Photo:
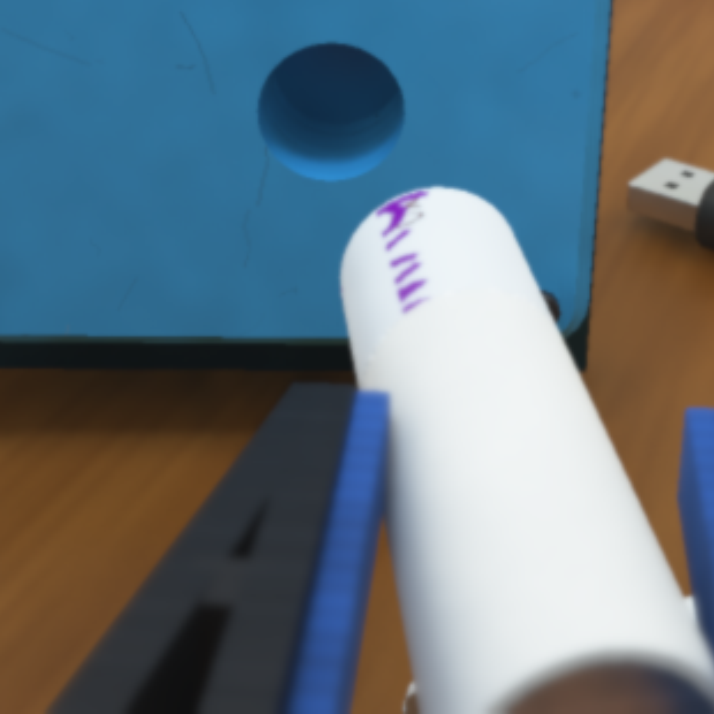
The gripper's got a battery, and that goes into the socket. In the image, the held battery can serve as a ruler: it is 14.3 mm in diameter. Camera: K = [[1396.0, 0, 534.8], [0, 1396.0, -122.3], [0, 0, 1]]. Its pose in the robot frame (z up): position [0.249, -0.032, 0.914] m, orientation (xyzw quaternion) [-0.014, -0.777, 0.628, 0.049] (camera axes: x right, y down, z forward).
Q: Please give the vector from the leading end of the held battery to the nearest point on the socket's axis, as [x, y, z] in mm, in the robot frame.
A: [9.7, 0.0, -0.2]
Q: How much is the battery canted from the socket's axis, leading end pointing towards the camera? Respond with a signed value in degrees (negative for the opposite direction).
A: -1
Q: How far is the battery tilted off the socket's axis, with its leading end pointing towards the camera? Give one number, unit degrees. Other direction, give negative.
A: -1
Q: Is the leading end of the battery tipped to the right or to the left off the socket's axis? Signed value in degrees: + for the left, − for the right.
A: 8
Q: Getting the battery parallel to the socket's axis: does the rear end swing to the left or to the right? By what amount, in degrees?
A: 8 deg left
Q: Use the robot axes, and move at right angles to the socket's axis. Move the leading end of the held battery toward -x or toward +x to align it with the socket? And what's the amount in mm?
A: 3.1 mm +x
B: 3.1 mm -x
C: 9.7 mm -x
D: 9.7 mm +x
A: D
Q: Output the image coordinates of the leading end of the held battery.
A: [430, 269]
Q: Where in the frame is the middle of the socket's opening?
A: [331, 112]
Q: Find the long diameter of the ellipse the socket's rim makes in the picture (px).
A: 147
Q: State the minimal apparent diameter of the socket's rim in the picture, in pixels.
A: 137
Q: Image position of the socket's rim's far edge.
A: [327, 180]
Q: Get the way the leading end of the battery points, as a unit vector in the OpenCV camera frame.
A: [-0.22, -0.20, 0.95]
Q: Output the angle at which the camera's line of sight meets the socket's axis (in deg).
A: 22
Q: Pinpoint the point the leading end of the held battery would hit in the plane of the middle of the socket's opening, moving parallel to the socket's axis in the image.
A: [426, 113]
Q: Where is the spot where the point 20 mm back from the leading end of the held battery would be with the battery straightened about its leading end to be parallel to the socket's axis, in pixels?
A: [432, 417]
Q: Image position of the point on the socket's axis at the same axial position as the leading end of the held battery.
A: [306, 270]
